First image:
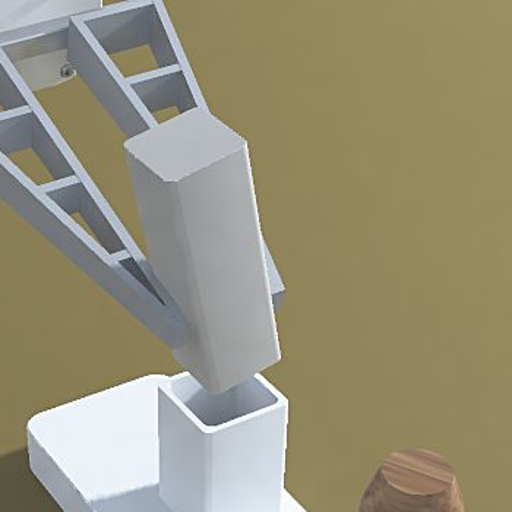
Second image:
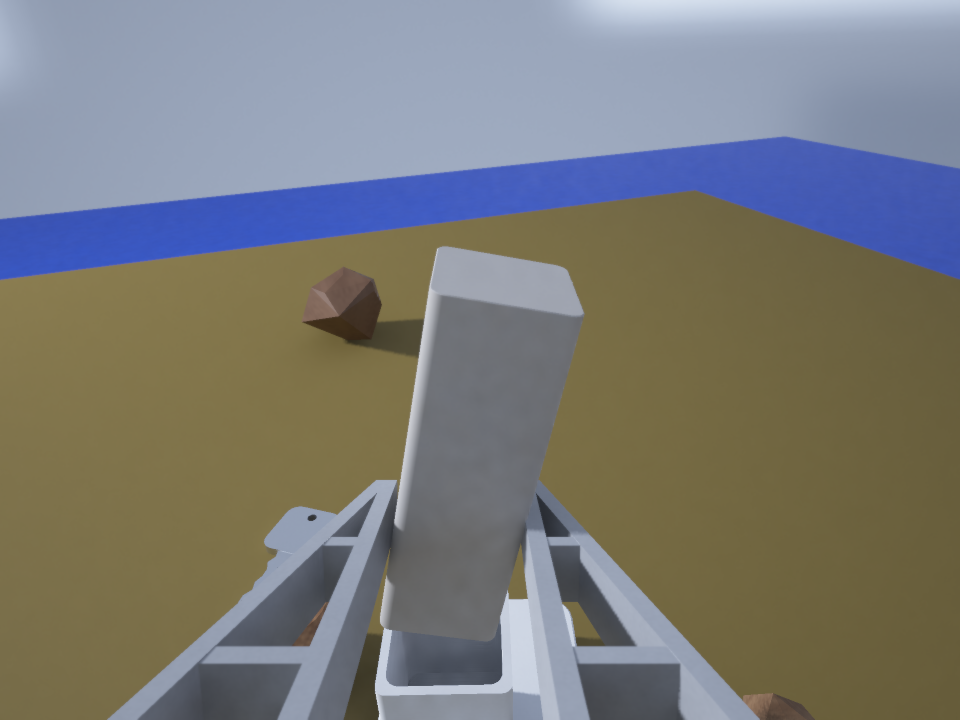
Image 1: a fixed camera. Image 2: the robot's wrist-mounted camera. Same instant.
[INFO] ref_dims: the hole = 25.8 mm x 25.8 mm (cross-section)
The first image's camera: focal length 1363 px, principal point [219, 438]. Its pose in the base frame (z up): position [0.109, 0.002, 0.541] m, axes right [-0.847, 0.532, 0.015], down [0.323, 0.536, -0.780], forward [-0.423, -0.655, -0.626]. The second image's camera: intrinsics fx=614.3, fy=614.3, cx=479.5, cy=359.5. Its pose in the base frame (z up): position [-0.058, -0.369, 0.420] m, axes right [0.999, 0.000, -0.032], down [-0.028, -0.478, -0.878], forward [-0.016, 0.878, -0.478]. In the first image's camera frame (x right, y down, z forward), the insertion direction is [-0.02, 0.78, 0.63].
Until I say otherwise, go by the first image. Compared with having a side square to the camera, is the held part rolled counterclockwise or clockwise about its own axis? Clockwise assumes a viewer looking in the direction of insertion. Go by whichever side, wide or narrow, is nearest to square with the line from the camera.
Counterclockwise
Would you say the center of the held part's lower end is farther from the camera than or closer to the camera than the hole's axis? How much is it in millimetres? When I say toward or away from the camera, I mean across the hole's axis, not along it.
Closer, 0.5 mm
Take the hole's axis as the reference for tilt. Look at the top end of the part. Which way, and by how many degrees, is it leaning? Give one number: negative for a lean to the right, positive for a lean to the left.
+9°
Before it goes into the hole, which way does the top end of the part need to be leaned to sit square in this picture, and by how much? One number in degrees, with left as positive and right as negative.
-9°
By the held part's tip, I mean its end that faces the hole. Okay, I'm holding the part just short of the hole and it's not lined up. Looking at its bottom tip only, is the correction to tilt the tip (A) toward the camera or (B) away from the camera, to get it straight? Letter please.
A
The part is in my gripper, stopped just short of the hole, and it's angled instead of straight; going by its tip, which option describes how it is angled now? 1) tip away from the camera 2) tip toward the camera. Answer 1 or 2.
1
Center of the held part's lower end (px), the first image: [226, 356]
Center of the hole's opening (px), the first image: [222, 392]
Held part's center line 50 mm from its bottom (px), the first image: [199, 220]
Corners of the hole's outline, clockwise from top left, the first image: [163, 383], [235, 358], [281, 401], [208, 429]
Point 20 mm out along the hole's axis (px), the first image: [223, 337]
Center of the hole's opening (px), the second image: [446, 633]
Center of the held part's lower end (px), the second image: [440, 589]
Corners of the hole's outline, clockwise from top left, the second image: [397, 590], [500, 587], [503, 684], [383, 686]
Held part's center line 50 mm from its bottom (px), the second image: [479, 400]
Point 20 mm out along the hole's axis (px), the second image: [441, 572]
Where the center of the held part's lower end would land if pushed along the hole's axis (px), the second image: [444, 630]
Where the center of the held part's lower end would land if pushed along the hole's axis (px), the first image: [225, 393]
